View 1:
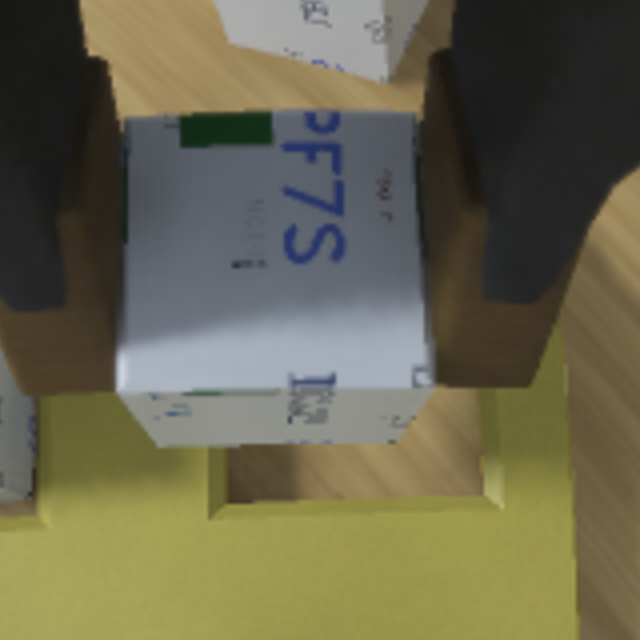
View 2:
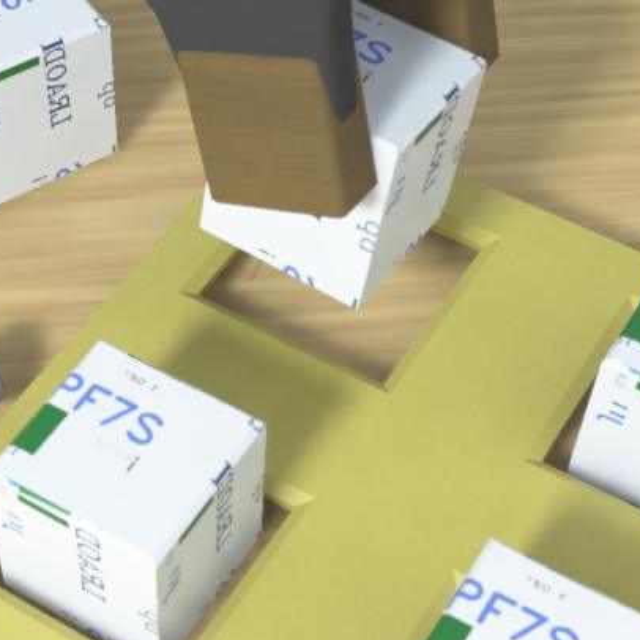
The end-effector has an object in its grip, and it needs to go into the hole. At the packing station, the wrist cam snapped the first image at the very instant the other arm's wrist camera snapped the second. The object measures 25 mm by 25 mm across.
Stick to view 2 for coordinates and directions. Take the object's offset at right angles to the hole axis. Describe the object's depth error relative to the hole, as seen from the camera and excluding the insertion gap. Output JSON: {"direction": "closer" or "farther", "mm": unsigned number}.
{"direction": "closer", "mm": 6.1}
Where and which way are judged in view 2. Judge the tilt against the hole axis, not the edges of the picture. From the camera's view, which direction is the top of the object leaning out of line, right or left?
Right
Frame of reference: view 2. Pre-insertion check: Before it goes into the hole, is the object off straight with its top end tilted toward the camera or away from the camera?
Its top end is tilted 6° away from the camera.
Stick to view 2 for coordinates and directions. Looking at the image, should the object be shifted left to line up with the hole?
No
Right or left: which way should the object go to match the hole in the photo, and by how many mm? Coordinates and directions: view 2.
Right, 3.4 mm
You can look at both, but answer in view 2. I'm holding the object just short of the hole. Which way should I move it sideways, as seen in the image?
Right.
